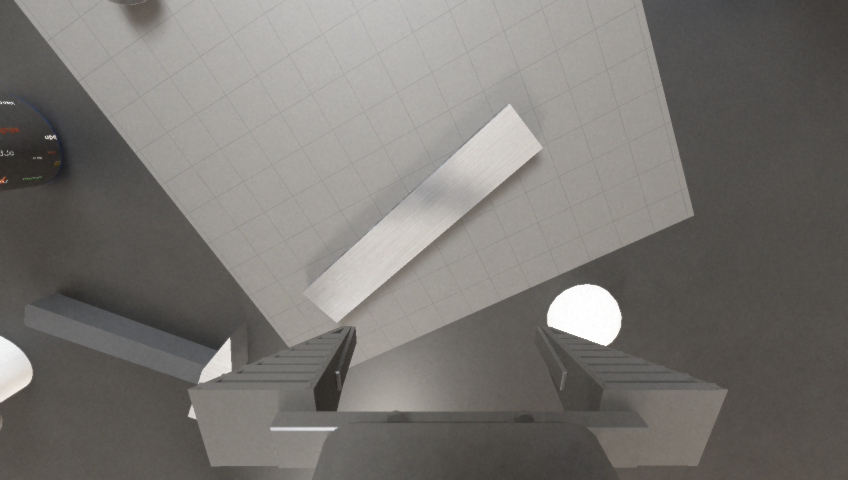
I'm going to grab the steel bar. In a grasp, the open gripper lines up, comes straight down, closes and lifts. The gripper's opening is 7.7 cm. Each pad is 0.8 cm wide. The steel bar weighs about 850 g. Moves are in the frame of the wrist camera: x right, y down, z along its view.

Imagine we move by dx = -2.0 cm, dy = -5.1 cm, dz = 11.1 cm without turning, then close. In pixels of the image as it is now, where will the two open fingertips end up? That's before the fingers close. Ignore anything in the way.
(361, 226) and (459, 226)

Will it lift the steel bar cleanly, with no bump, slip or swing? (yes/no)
no

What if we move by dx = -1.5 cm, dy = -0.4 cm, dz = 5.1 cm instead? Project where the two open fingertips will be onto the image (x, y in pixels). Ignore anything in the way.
(349, 302) and (479, 302)

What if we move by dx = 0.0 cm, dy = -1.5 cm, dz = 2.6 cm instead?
(367, 289) and (517, 289)

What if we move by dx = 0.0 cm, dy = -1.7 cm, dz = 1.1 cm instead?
(361, 290) and (526, 291)

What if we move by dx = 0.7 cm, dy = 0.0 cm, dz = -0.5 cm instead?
(370, 337) and (556, 337)

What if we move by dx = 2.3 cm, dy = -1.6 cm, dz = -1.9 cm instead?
(407, 307) and (615, 307)

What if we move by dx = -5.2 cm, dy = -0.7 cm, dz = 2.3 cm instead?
(261, 306) and (415, 306)

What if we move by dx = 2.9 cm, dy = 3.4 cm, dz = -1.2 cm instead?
(423, 430) and (619, 430)

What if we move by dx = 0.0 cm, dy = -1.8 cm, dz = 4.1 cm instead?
(372, 280) and (509, 280)
